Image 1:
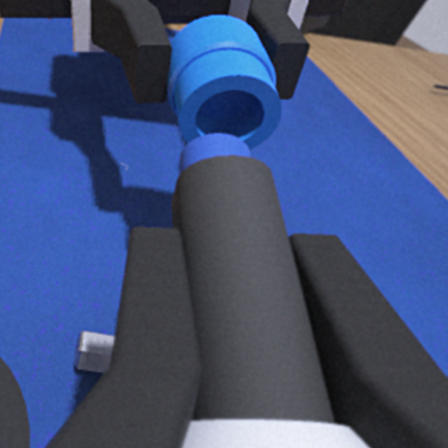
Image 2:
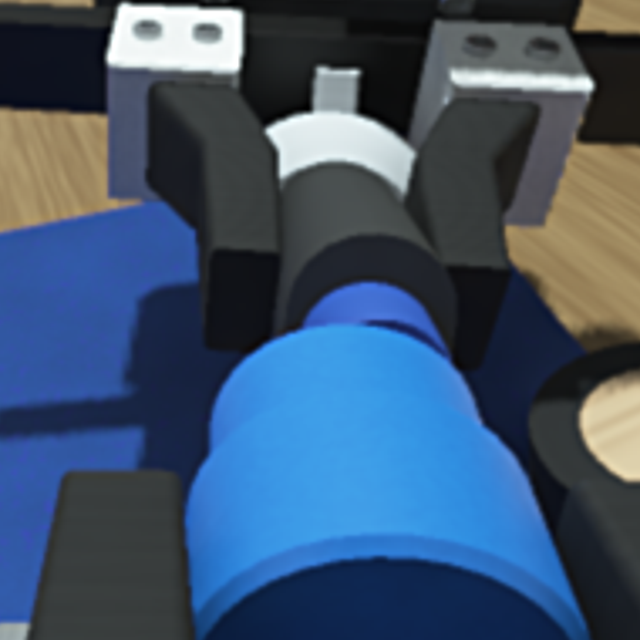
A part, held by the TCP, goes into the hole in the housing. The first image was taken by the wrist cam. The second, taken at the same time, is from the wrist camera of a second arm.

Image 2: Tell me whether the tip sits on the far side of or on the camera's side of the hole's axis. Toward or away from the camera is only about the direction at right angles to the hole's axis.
Far side
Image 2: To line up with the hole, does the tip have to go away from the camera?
No
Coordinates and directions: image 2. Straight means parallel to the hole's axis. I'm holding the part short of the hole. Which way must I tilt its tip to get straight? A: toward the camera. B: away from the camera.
B
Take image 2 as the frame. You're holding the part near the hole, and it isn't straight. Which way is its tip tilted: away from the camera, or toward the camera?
toward
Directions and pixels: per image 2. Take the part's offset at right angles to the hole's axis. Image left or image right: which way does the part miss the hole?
Image right
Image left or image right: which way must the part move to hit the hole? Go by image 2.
Image left
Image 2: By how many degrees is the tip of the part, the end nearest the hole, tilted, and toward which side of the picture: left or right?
3° to the right
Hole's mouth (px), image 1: (229, 118)
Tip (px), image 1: (213, 154)
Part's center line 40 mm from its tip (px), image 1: (250, 415)
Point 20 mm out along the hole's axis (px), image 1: (251, 192)
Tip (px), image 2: (380, 384)
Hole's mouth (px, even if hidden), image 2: (341, 436)
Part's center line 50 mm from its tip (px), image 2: (324, 228)
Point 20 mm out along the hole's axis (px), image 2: (321, 306)
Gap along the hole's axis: 10 mm
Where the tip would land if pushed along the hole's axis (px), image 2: (396, 454)
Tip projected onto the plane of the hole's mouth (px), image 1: (206, 122)
